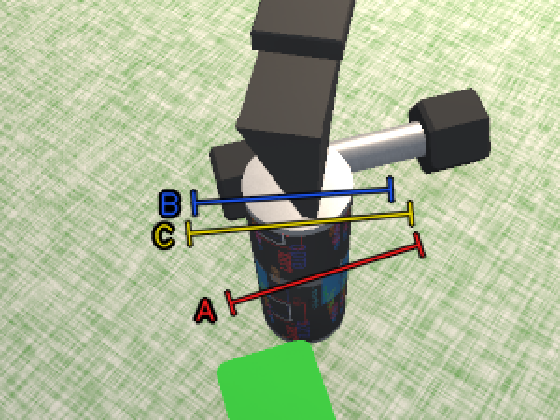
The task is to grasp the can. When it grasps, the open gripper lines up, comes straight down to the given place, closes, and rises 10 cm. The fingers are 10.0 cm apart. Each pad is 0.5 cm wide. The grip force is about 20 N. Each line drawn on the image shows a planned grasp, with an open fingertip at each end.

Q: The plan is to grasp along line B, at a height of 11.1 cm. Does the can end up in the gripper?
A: Yes.
